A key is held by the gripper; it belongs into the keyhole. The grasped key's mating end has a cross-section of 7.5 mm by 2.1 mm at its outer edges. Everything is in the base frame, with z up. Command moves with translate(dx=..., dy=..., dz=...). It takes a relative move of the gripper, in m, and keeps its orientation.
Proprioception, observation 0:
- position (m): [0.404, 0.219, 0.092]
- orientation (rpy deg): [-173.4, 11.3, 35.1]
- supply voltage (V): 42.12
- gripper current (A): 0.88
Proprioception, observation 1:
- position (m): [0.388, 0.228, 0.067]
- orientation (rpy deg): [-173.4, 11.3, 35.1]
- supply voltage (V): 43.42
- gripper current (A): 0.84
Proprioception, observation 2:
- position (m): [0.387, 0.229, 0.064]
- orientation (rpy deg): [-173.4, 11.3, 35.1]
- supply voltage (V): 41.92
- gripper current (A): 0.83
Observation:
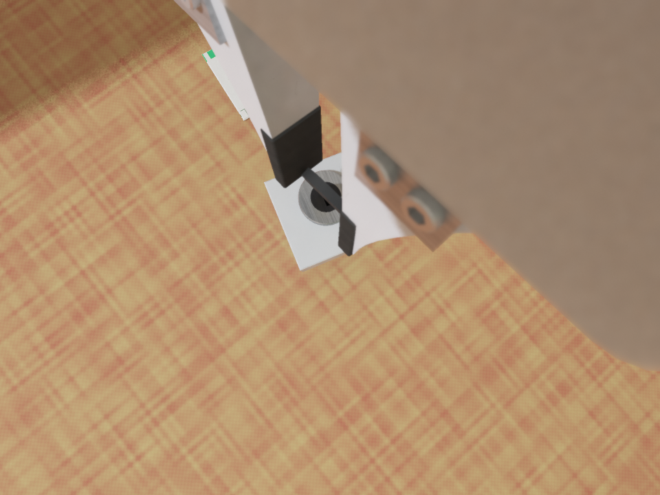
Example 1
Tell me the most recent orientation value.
[-173.4, 11.3, 35.1]
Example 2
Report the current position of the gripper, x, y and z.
[0.387, 0.229, 0.064]
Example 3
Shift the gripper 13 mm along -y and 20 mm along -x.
translate(dx=-0.020, dy=-0.013, dz=0.000)
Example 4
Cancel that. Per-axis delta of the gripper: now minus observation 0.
[-0.017, 0.010, -0.028]
